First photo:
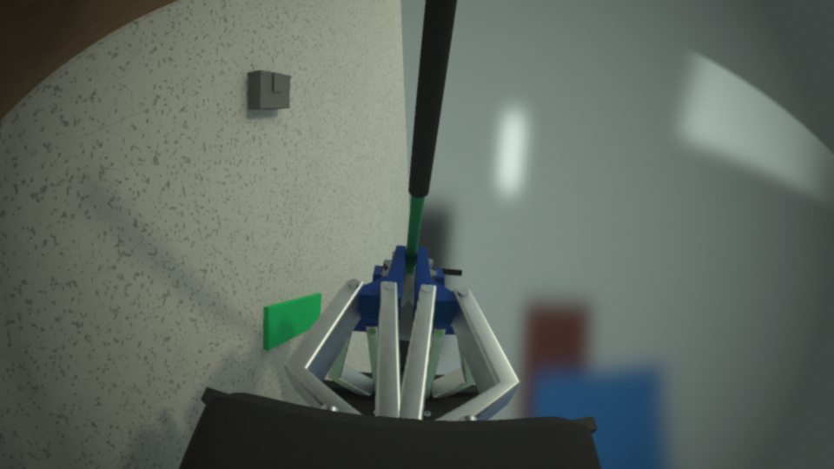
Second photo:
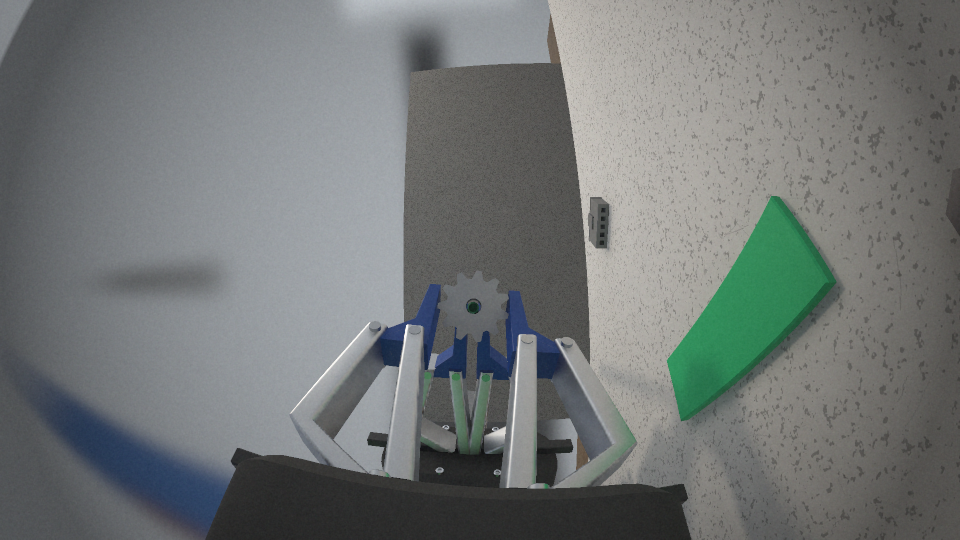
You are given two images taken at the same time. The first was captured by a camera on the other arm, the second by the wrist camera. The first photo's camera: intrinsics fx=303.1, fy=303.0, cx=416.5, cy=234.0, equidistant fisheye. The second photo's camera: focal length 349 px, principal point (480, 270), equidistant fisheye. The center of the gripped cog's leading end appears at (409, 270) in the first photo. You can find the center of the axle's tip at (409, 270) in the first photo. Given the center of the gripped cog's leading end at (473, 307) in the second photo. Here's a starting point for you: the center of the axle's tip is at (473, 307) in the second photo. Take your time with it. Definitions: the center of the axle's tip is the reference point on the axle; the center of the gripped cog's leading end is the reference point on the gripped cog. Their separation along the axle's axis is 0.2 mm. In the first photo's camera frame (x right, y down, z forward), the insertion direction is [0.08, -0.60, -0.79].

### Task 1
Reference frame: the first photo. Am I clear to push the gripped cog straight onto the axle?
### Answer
Yes. It's lined up and straight, so guide it straight on.
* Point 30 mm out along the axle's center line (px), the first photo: (406, 293)
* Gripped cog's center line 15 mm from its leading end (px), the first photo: (407, 282)
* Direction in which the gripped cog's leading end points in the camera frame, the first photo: [0.08, -0.60, -0.79]
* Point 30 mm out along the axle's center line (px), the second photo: (473, 305)
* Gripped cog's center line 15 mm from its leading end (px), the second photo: (473, 306)
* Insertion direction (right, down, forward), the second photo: [-0.02, 0.13, 0.99]
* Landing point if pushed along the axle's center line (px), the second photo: (473, 307)
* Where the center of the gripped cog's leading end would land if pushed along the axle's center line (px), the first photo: (409, 270)
